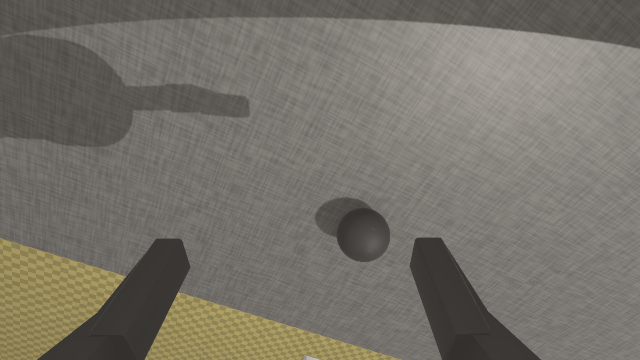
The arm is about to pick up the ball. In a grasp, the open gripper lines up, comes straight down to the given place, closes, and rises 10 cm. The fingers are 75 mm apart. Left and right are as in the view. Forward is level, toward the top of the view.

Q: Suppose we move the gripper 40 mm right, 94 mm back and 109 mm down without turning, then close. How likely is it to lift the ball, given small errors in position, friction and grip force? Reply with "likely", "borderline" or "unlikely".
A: likely

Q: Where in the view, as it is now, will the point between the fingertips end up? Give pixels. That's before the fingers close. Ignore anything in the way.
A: [360, 242]
